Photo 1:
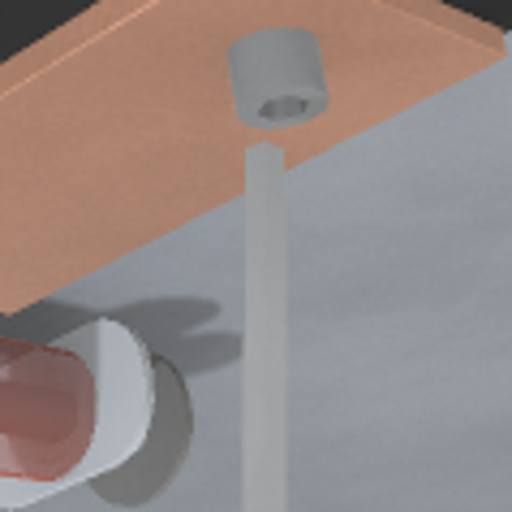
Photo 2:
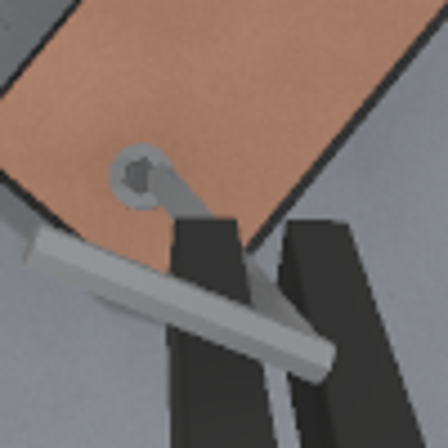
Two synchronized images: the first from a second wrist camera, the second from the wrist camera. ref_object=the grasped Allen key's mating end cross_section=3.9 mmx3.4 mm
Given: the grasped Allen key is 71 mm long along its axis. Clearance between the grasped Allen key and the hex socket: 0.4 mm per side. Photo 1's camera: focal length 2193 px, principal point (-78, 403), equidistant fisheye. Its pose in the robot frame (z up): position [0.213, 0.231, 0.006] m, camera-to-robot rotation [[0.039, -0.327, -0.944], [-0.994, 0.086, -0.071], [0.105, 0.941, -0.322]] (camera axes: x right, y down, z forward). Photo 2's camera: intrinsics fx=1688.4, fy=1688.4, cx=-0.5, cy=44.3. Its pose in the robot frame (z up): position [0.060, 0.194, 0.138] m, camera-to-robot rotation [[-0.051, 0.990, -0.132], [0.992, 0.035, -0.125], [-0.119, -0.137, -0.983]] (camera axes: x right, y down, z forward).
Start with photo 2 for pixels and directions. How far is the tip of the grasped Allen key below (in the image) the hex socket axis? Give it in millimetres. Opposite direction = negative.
0.5
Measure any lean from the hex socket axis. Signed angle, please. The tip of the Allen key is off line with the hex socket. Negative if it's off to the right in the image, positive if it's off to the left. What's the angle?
11°
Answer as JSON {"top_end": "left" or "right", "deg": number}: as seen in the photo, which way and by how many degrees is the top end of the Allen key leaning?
{"top_end": "right", "deg": 11}
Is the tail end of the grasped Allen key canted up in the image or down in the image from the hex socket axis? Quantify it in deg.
15 degrees down
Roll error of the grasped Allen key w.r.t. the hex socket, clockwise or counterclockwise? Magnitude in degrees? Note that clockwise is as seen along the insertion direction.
Hard to tell from this view: probably between 0 degrees and 34 degrees counterclockwise. I'd look again from closer, or from another side.
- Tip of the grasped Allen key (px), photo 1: (264, 154)
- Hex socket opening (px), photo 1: (283, 108)
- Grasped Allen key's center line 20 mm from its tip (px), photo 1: (265, 347)
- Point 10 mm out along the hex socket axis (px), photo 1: (303, 214)
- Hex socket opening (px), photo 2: (141, 176)
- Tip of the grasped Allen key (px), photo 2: (160, 178)
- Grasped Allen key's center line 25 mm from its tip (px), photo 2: (199, 225)
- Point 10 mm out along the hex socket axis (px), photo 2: (138, 171)
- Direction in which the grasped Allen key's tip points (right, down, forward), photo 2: [-0.07, -0.13, 0.99]
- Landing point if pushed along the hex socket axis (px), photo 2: (161, 180)
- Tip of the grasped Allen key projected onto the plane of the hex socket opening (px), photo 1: (256, 108)
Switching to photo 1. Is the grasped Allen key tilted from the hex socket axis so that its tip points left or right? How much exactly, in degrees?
7 degrees right
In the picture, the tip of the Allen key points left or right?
right
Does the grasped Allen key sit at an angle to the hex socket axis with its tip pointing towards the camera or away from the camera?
Away
